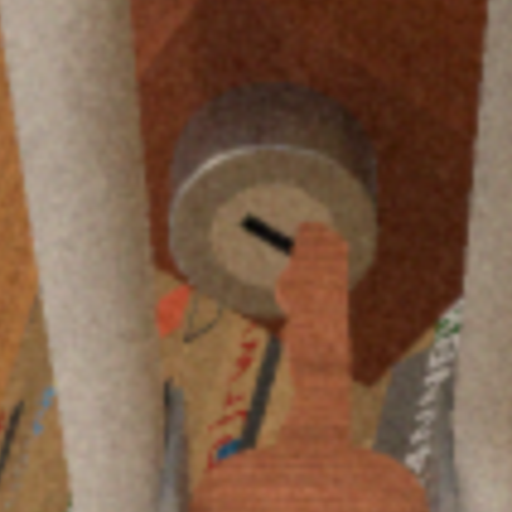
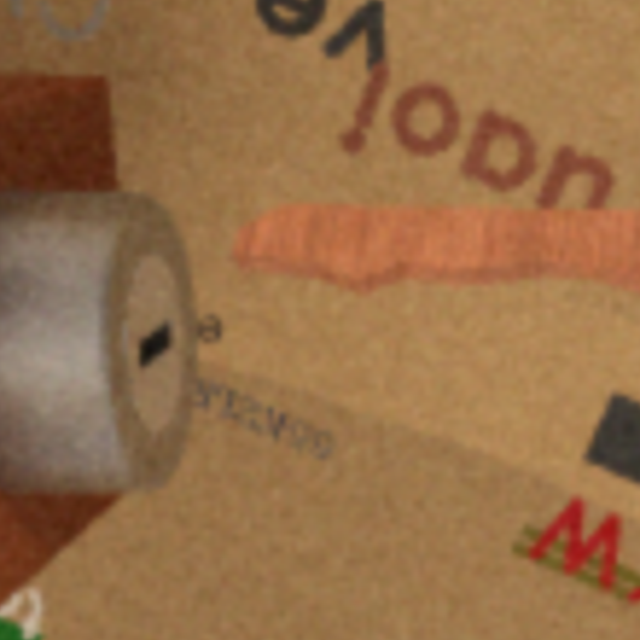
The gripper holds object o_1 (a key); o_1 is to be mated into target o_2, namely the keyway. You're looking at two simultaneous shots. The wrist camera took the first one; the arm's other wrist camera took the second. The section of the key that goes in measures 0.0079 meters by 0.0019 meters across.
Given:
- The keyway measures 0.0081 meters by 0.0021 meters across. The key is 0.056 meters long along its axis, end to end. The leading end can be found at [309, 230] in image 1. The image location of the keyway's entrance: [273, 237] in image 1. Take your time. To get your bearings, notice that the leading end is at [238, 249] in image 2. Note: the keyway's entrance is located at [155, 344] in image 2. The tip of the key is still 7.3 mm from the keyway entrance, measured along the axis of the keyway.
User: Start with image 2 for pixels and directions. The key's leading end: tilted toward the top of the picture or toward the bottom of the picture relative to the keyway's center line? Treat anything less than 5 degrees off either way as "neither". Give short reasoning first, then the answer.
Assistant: Leading end at [238, 249]
30 mm back along its center line: [628, 256]
If it were straight, that would be at [628, 256]
The difference has a component of 0.2 px toward the bottom of the picture
At about 13.2 px/mm, that's 0.2 / 13.2 = 0.0 mm
Its rear end leans asin(0.0 / 30) = 0° that way
Answer: neither
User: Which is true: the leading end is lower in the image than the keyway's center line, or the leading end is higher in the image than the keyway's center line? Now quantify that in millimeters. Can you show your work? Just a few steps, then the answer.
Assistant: Leading end at [238, 249], keyway at [155, 344]
Gap along the axis ≈ 7.3 mm
Pushed straight in, it lands at [143, 247]
Its miss has a component of 96.4 px toward the top of the picture
Scale that way ≈ 13.01 px/mm
Offset = 96.4 / 13.01 = 7.4 mm
Answer: higher, 7.4 mm
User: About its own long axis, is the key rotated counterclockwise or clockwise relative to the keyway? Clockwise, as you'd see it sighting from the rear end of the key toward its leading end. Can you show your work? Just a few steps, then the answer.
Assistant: Across its leading end, its midline runs from [235, 260] to [240, 238]
Matched to the keyway, that would run from [234, 252] to [242, 246]
So it's rolled about 36° counterclockwise
Answer: counterclockwise
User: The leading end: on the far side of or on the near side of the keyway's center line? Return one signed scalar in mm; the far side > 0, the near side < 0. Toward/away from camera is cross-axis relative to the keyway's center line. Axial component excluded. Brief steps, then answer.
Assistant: Image 2: leading end at [238, 249], keyway at [155, 344]
Image 1: leading end at [309, 230], keyway at [273, 237]
Let g be the gap along the axis, d the offset away from image 2's camera, and s the offset downward in image 2
s ≈ -7.4 mm
In image 2 it looks 6.2 mm out along the axis: 0.95 g + 0.3 d + 0.01 s = 6.2
In image 1 it looks 3.8 mm across the axis (right is positive): 0.69 d - 0.73 s = 3.8
Solving: g = 7.3 mm, d = -2.3 mm
Answer: -2.3
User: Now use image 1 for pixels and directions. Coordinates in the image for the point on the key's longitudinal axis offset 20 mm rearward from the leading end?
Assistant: [309, 359]
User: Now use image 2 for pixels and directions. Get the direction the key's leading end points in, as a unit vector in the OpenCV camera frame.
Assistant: [-1.00, -0.02, 0.01]
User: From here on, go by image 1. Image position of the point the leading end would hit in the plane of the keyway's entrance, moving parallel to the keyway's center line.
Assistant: [309, 186]
